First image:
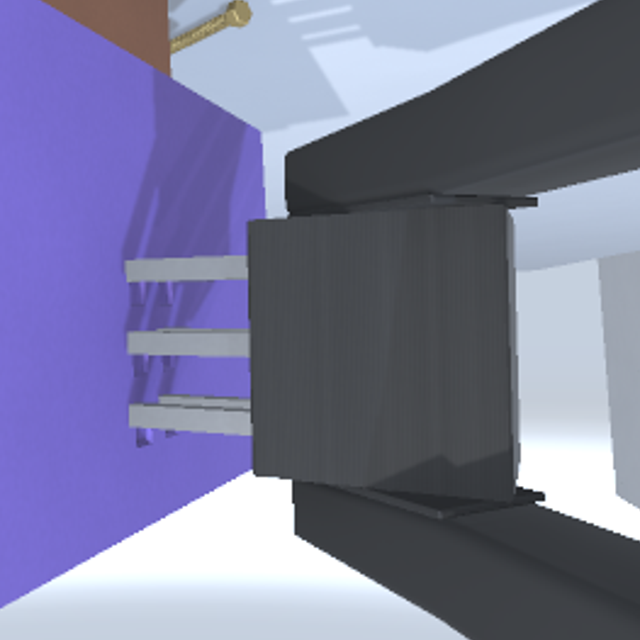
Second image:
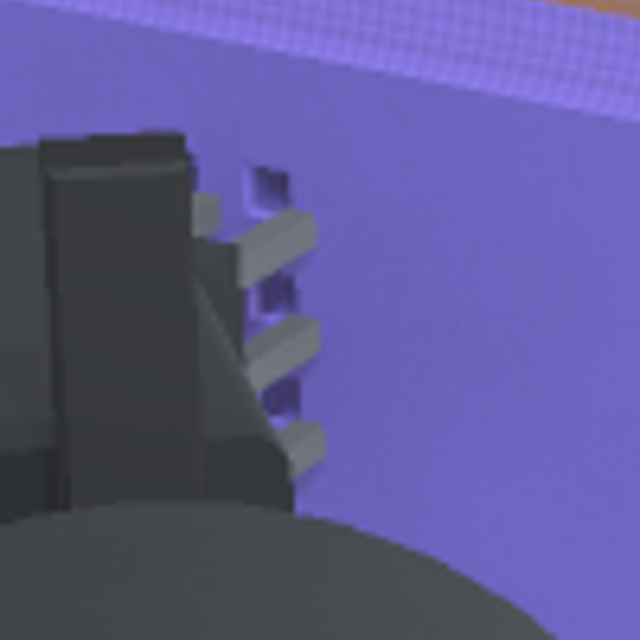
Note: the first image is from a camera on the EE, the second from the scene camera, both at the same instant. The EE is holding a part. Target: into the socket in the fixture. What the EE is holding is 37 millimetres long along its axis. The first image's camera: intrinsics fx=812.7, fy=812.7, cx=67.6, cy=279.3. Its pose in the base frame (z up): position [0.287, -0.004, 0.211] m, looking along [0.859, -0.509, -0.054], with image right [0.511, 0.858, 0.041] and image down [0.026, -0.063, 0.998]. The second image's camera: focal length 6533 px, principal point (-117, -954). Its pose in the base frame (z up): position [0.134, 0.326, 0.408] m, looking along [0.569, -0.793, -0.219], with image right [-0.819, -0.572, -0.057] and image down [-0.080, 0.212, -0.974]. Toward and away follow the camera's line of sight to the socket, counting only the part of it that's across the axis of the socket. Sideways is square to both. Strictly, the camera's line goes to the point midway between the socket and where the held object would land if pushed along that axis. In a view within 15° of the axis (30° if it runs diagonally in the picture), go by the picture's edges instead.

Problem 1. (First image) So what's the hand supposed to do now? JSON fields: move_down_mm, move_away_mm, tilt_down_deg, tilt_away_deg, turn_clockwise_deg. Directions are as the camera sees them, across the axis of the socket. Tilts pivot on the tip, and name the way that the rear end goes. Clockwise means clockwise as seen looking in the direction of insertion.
{"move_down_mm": 1.9, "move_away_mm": 3.1, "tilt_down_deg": -2, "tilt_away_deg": 0, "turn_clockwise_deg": 1}
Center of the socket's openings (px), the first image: (155, 356)
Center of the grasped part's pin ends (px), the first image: (147, 340)
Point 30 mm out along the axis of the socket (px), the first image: (427, 351)
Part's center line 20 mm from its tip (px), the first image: (323, 342)
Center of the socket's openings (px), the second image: (225, 286)
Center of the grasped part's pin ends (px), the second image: (258, 323)
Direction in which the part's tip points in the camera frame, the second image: [0.57, -0.17, 0.80]
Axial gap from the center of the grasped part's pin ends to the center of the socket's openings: 1 mm
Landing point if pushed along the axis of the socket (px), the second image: (262, 320)
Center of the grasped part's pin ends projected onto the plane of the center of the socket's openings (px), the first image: (143, 340)

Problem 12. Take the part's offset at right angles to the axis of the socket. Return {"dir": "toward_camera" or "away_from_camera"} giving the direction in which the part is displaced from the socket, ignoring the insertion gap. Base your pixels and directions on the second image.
{"dir": "toward_camera"}
